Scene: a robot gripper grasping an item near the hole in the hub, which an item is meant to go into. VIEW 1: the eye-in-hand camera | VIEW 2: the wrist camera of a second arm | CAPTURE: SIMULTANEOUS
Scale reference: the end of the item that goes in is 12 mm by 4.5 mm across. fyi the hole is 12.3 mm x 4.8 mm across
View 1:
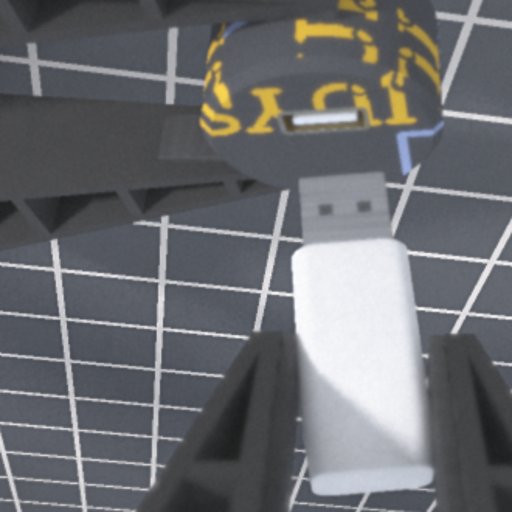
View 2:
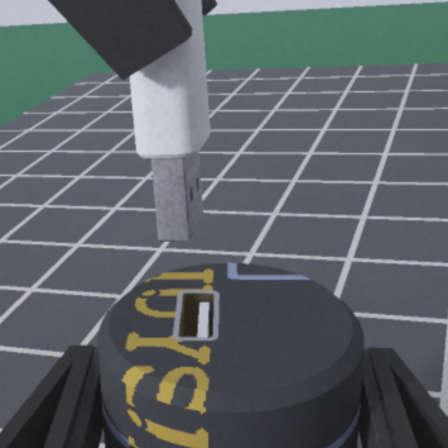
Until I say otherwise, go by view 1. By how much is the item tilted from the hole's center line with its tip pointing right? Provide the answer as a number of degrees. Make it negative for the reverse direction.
-6
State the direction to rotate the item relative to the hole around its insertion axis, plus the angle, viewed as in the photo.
counterclockwise, 7°
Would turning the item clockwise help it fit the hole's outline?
No.
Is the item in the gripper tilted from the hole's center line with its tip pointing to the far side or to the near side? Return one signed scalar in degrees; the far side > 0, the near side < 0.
4
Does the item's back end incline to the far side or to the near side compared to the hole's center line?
near side
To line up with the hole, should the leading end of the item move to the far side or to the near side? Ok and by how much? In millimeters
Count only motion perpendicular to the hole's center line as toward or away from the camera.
2.6 mm to the far side
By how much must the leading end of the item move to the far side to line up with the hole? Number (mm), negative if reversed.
2.6
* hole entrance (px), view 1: (323, 120)
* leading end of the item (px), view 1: (341, 182)
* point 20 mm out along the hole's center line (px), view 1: (320, 240)
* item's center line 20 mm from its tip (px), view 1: (354, 311)
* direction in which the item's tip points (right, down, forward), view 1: [-0.07, -0.77, 0.64]
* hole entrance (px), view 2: (197, 314)
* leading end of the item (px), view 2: (181, 227)
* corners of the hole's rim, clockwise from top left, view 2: (182, 293), (214, 293), (212, 337), (178, 337)
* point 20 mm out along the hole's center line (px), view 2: (195, 185)
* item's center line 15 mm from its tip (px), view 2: (173, 124)
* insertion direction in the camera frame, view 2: [0.01, 0.94, 0.33]
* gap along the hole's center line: 12.2 mm
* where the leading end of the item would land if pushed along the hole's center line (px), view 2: (183, 303)
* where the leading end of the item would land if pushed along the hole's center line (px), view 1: (342, 111)
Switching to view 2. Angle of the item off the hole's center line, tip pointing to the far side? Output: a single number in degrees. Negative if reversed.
-6
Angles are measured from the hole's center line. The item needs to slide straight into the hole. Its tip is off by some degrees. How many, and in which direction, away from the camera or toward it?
6 degrees, toward the camera.
